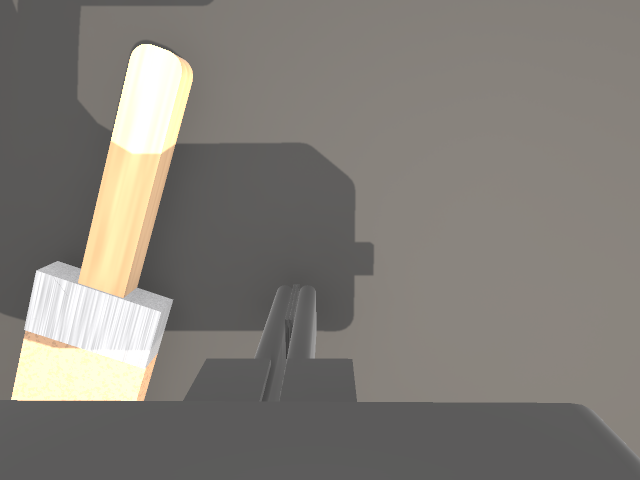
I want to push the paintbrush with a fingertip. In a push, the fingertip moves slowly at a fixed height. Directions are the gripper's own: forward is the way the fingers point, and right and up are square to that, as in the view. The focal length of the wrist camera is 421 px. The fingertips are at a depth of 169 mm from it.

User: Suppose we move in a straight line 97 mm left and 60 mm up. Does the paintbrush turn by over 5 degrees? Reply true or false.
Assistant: true
